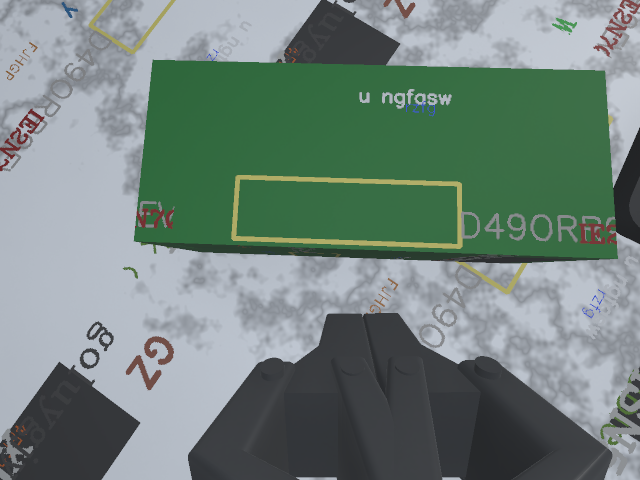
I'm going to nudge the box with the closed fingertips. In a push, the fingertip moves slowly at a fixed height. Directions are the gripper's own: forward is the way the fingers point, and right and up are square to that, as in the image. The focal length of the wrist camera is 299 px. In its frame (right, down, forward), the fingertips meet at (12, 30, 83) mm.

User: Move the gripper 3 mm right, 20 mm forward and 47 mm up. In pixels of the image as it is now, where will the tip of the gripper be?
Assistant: (366, 168)

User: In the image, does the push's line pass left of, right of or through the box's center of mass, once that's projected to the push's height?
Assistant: Through it

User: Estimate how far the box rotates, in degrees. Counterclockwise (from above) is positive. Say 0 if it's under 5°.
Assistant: 0
